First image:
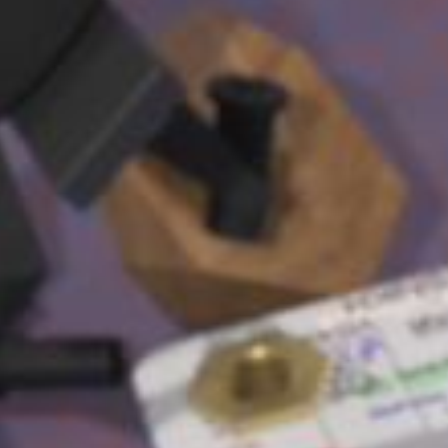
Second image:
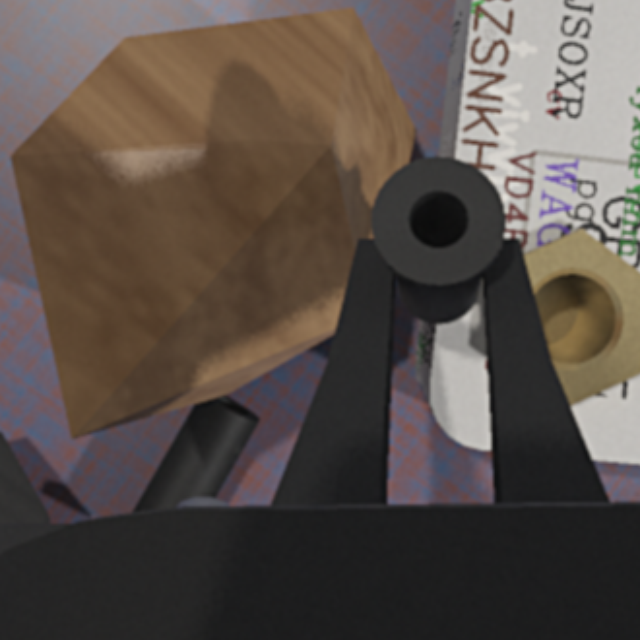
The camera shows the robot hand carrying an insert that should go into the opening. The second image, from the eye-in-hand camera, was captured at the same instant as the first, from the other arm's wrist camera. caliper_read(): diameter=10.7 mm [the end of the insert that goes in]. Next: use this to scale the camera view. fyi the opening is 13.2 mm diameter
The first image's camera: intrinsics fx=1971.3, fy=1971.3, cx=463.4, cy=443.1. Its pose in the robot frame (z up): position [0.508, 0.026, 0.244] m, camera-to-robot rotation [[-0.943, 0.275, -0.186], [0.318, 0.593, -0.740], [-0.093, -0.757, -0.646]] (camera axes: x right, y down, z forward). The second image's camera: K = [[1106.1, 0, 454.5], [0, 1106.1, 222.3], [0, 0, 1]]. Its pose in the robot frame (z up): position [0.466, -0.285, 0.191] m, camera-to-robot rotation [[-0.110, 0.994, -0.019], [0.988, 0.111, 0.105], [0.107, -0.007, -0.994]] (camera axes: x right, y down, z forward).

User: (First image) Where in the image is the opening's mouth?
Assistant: (258, 374)
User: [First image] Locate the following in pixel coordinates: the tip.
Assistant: (234, 229)
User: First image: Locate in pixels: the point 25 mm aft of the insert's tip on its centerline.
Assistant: (247, 96)
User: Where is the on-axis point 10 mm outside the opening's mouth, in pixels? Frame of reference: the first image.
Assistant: (248, 329)
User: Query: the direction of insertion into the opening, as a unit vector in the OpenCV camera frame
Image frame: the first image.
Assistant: [0.09, 0.76, 0.65]
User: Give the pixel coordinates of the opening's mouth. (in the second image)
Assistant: (573, 319)
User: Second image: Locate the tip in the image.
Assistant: (439, 284)
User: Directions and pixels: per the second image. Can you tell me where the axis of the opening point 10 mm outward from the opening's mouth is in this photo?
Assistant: (588, 325)
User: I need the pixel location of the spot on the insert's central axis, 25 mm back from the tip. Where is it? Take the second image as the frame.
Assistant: (438, 223)
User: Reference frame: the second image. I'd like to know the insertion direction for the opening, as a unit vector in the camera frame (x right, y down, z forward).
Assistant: [-0.11, 0.01, 0.99]
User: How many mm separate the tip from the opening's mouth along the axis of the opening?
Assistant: 16.2 mm
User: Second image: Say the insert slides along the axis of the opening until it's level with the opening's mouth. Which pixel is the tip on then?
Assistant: (428, 278)
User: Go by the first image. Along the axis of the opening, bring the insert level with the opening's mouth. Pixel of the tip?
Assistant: (248, 302)
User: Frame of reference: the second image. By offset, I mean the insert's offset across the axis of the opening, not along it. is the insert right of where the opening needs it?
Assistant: no
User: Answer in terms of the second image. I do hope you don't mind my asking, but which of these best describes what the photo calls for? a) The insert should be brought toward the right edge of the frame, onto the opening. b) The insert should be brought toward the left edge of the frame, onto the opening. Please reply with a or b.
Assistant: a
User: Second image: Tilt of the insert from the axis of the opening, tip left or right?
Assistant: Right
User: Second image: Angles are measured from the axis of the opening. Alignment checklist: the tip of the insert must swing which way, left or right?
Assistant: left
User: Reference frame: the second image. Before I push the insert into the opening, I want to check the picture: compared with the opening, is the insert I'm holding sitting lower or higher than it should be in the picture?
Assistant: higher
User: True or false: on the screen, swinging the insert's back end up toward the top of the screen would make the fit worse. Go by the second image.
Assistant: True
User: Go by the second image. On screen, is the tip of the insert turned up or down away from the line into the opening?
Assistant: down
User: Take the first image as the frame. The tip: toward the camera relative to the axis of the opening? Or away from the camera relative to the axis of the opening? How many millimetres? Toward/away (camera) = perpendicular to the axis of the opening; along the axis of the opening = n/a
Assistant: Away, 21.9 mm
